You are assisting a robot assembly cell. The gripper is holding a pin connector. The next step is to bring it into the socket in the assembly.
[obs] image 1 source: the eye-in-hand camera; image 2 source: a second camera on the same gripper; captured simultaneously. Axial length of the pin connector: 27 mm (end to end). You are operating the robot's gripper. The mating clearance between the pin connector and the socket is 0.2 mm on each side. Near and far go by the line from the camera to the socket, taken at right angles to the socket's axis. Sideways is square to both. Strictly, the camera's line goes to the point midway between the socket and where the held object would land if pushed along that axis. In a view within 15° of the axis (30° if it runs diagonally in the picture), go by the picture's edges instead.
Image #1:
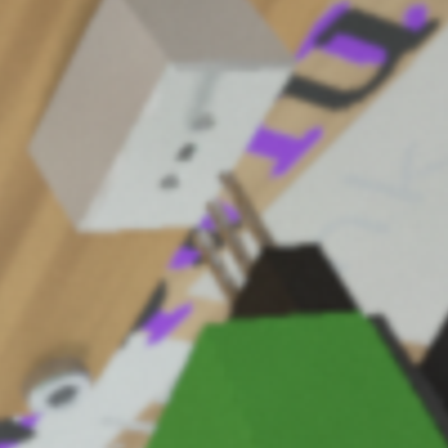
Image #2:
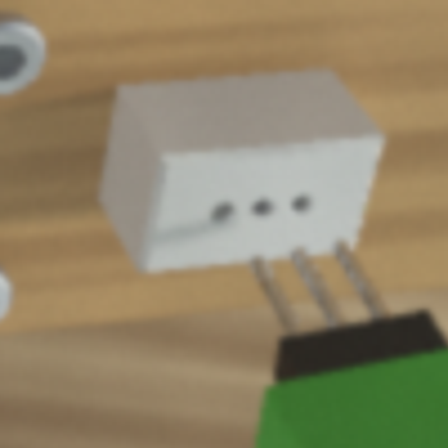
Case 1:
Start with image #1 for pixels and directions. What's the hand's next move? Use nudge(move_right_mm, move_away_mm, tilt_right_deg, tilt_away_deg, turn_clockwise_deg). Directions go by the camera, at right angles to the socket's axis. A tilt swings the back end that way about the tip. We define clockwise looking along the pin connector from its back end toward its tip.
nudge(0.6, -0.2, 4, 4, 8)
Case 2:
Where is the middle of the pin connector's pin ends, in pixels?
(212,205)
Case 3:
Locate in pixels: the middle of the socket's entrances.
(187,152)
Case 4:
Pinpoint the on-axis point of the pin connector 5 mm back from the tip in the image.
(250,271)
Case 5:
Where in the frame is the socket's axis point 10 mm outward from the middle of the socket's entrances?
(278,280)
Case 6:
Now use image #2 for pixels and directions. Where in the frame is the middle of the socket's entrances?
(262,209)
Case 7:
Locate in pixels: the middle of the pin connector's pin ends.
(297,253)
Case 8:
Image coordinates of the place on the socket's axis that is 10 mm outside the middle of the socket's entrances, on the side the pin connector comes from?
(338,324)
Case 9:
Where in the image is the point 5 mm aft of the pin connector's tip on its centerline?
(335,318)
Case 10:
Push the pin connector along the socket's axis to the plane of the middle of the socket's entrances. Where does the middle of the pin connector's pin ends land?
(270,211)
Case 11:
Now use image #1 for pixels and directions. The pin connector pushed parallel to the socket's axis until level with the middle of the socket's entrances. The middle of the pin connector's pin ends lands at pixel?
(180,159)
